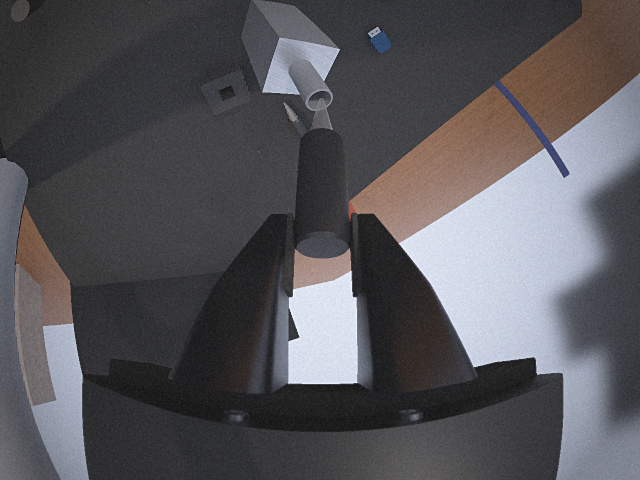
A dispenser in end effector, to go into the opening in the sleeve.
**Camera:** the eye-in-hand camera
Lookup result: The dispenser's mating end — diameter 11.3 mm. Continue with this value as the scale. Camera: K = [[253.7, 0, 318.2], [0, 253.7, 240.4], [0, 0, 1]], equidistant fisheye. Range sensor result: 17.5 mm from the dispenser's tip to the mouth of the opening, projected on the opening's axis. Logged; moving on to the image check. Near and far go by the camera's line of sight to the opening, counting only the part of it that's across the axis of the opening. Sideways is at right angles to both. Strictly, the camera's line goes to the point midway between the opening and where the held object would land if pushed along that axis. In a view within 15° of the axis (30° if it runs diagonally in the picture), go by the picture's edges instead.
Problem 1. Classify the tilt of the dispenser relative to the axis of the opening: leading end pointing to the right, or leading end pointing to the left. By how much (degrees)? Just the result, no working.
Right, 15°
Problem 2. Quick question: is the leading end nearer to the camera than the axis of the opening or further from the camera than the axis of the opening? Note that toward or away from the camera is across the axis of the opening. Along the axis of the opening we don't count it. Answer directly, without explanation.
Nearer
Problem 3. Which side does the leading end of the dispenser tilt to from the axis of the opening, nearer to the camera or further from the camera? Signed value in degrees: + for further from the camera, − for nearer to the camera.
16
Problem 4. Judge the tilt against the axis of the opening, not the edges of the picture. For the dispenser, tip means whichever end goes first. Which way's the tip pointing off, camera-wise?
Away from the camera.
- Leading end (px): (321, 99)
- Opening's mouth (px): (319, 100)
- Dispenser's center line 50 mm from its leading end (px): (322, 174)
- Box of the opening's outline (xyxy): [307, 90, 331, 109]
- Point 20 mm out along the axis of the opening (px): (332, 122)
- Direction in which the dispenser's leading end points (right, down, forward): [0.00, -0.89, 0.45]
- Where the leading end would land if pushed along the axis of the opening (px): (309, 81)
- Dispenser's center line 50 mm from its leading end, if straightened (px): (366, 179)
